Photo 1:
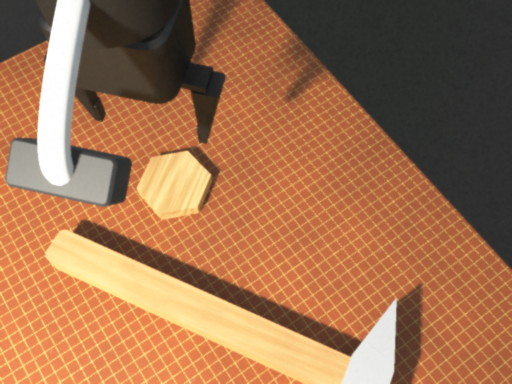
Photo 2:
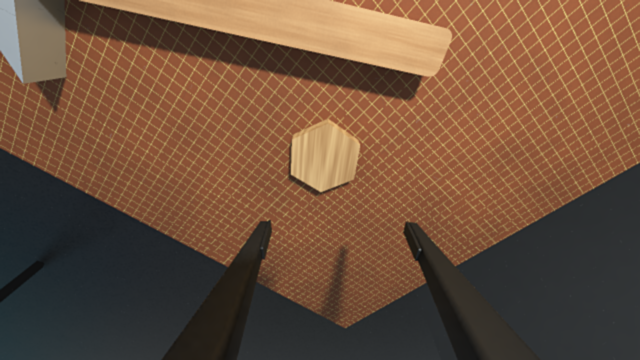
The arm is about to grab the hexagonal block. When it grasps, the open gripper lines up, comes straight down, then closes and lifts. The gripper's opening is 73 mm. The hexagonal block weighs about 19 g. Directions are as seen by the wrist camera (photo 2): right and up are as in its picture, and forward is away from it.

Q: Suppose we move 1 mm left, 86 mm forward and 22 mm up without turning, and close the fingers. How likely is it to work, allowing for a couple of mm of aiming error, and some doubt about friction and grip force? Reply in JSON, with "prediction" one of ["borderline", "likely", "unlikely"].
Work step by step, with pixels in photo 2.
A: Open fingertips: [289, 183] and [369, 183]
Their height above the table: 5 mm
Way in: clear.
The fingers overlap it by 7 mm from their tips.
They meet a corner or a slope.
That's too steep for friction to hold.
Answer: {"prediction": "unlikely"}
